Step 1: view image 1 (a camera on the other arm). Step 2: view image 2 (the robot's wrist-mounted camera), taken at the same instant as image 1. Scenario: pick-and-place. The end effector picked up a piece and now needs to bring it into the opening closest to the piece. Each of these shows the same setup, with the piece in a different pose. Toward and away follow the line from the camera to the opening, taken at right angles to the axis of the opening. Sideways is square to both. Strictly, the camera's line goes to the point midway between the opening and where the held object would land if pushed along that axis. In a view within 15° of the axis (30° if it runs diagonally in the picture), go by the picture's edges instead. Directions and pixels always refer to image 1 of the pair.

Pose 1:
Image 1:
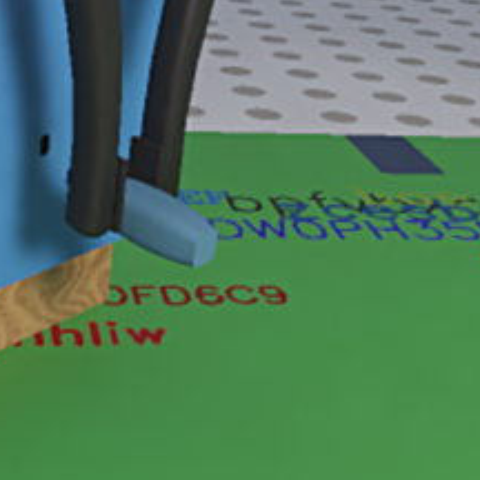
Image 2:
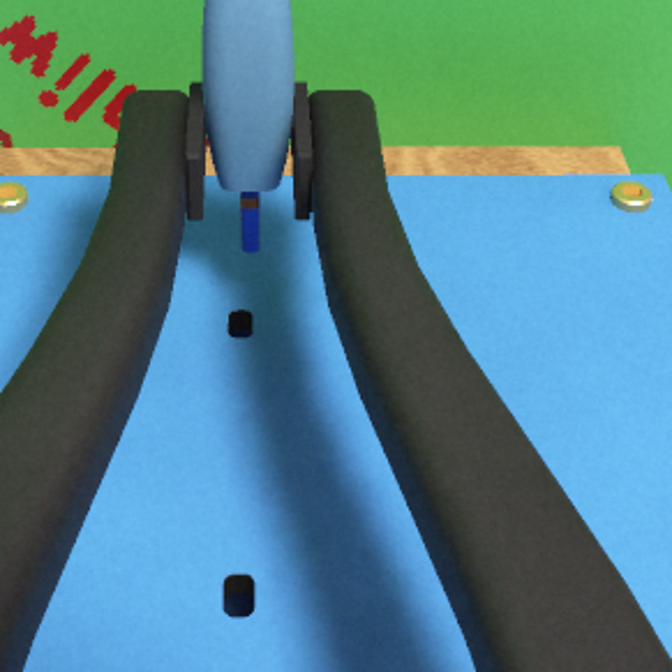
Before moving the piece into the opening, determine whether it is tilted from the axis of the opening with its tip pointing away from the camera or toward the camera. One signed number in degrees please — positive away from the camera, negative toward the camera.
-3
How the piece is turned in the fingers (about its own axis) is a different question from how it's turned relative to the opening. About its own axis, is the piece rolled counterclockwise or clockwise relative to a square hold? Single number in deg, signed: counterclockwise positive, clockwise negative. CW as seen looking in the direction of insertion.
0
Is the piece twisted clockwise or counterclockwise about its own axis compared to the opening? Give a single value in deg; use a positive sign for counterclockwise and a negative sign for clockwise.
0
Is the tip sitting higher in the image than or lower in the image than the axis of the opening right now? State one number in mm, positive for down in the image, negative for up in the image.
3.6
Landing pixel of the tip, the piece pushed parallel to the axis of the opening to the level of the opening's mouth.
(40, 162)
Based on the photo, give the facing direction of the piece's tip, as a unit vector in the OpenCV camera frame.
[-0.74, -0.27, 0.61]

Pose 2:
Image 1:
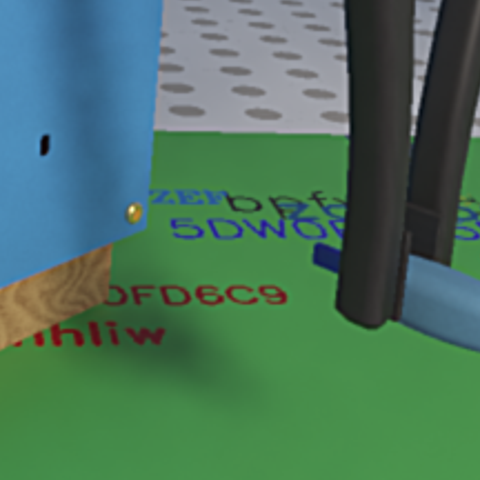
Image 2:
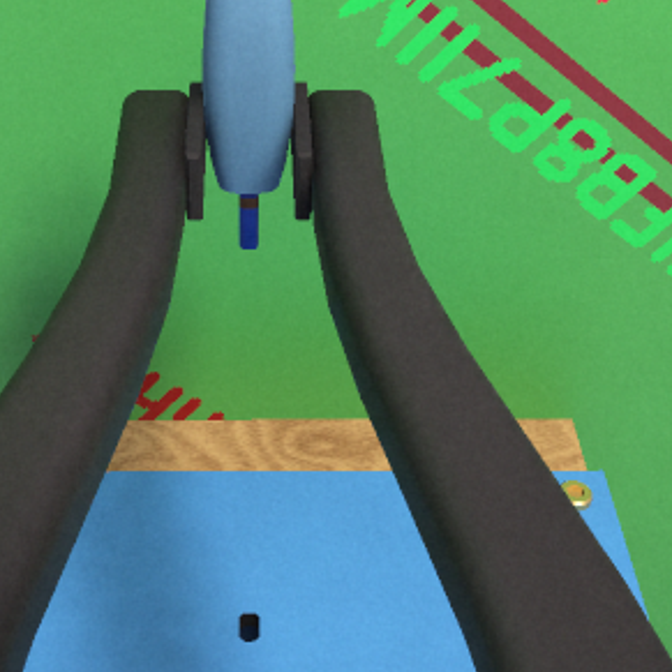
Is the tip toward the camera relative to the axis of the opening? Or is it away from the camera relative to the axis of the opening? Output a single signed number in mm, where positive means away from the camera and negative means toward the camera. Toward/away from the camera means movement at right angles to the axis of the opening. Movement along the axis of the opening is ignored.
0.0
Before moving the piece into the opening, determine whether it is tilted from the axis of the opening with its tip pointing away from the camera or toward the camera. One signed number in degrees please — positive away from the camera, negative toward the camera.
0
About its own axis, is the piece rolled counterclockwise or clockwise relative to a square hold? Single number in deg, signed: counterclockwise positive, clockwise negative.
0
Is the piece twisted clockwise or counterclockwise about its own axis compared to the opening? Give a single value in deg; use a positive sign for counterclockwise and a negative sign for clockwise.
0
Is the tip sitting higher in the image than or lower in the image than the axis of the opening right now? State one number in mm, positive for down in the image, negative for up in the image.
0.0
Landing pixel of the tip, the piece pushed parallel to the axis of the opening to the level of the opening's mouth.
(45, 145)
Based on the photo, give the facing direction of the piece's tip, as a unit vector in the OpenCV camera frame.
[-0.75, -0.18, 0.64]

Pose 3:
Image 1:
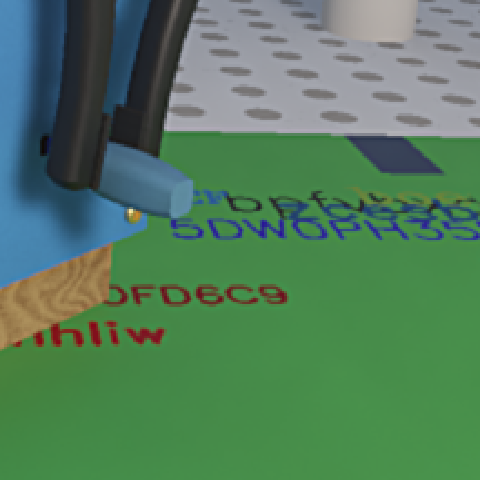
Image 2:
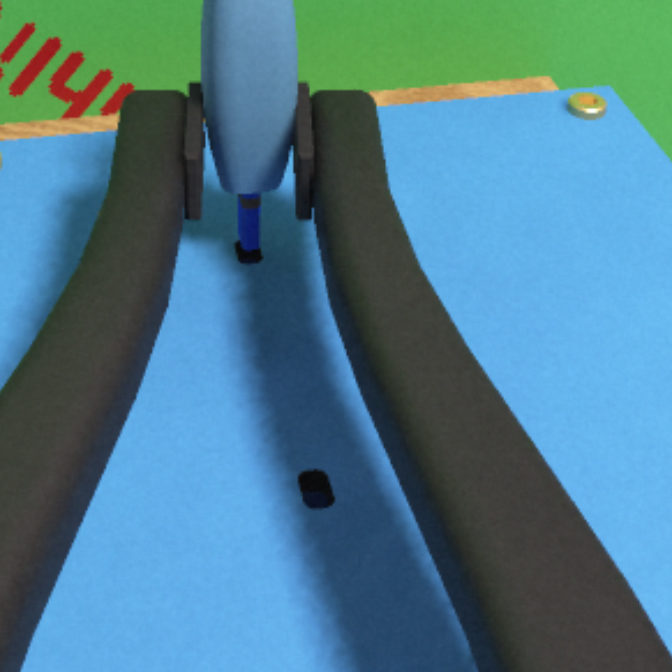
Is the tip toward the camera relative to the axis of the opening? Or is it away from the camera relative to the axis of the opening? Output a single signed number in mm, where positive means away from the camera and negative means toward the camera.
-0.1
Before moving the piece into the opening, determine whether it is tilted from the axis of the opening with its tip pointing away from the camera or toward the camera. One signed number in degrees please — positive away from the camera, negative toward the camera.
0
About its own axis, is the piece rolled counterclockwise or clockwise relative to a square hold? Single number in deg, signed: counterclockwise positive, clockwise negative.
10
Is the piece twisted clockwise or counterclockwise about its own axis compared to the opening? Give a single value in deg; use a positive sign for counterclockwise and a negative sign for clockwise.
0
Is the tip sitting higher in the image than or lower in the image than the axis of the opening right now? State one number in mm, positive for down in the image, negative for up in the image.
-0.2
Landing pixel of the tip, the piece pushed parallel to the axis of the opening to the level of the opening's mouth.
(44, 144)
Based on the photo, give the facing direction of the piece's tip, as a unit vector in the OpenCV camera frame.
[-0.75, -0.18, 0.64]

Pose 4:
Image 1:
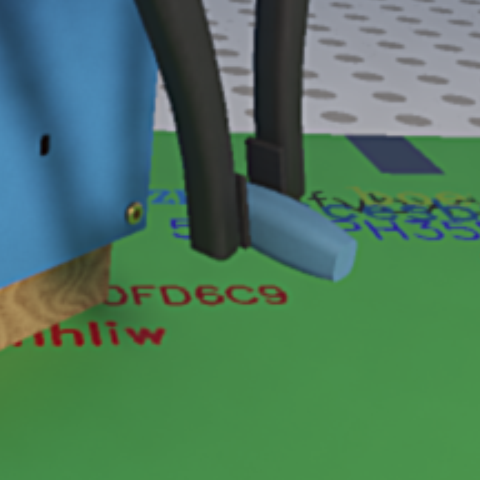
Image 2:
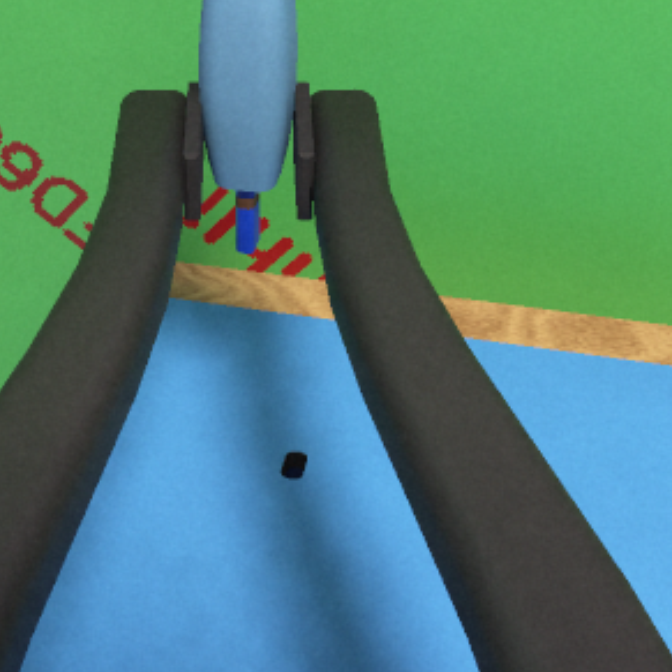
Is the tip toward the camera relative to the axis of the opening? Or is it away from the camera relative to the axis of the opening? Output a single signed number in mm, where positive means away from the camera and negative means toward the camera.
3.2
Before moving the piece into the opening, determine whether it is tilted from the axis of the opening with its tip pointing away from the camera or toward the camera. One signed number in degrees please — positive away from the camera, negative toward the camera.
-2
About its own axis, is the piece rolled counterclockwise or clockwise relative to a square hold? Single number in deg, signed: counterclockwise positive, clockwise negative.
-13
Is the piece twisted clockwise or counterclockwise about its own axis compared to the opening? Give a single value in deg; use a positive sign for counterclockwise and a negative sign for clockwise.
1
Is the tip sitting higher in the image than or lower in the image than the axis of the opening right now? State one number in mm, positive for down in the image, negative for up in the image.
-3.5
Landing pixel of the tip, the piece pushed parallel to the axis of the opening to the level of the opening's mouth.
(61, 132)
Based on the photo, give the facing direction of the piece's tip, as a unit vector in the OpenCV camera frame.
[-0.73, -0.27, 0.62]

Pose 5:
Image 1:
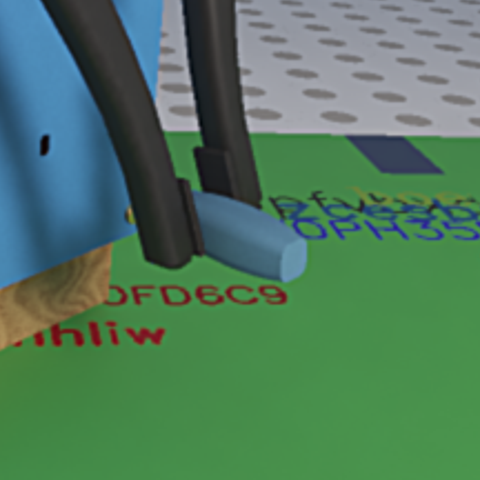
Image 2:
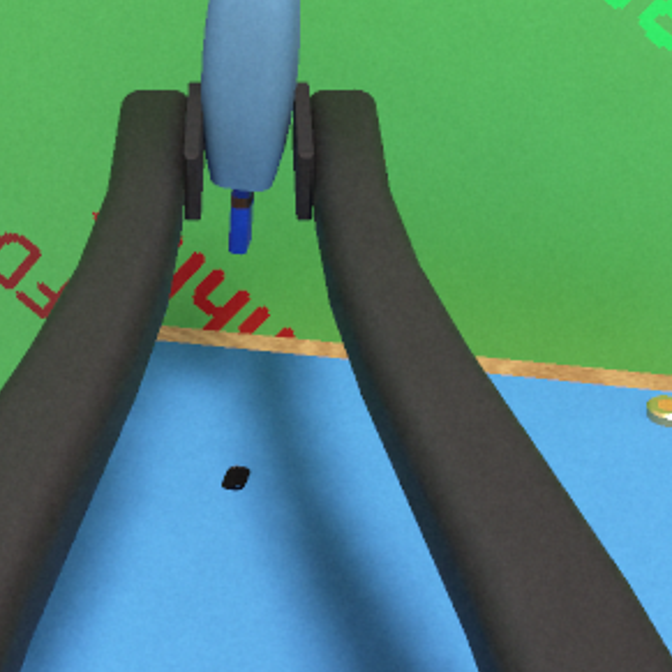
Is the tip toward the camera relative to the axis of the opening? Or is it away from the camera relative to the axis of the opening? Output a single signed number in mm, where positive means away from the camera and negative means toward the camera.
-0.3
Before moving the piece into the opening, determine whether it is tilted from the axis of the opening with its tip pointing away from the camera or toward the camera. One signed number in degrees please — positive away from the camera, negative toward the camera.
6
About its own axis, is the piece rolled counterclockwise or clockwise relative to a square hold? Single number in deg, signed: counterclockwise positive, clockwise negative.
-11
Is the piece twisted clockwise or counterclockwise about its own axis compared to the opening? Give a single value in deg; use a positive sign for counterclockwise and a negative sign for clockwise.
3
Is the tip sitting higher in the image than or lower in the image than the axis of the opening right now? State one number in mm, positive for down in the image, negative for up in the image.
1.7
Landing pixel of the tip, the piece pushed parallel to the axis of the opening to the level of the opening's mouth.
(40, 152)
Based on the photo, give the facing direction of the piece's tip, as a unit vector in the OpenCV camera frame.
[-0.68, -0.16, 0.72]

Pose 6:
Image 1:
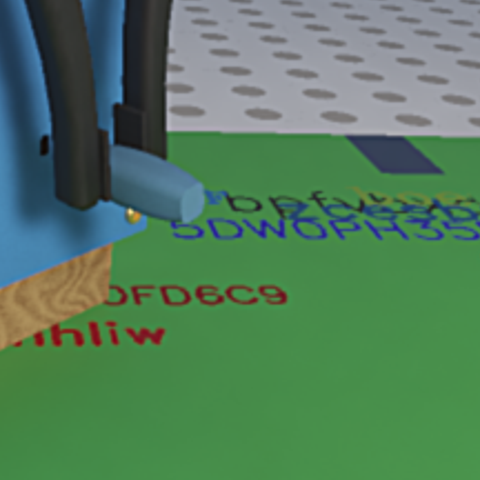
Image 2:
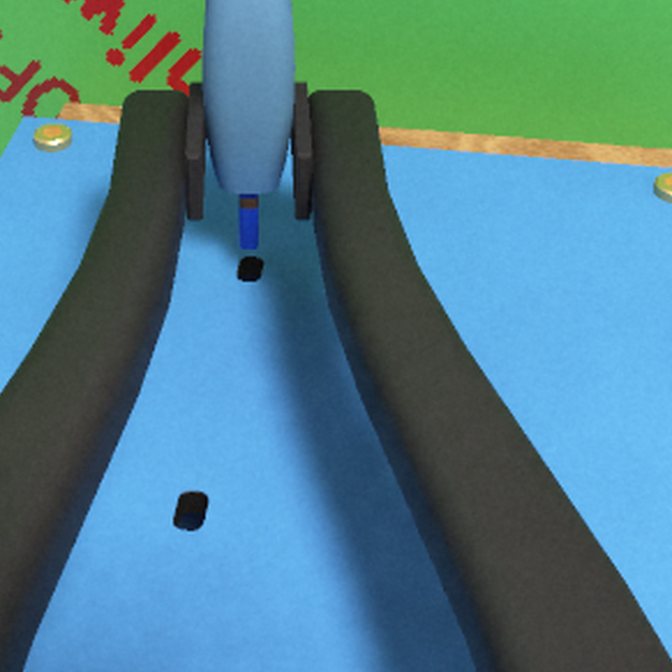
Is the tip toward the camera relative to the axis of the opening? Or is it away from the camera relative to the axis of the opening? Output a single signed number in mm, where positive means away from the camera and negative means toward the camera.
0.1
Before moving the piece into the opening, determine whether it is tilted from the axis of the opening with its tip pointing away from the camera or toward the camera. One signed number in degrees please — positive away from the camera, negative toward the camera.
0
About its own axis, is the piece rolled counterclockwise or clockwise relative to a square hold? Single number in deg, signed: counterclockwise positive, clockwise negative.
0
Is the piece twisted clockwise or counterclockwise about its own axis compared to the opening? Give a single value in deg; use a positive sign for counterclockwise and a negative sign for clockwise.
9
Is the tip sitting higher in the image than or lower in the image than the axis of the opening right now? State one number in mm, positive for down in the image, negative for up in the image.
-0.1
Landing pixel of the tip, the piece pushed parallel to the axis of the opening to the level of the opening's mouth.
(45, 144)
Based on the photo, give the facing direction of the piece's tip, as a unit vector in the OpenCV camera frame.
[-0.75, -0.18, 0.64]
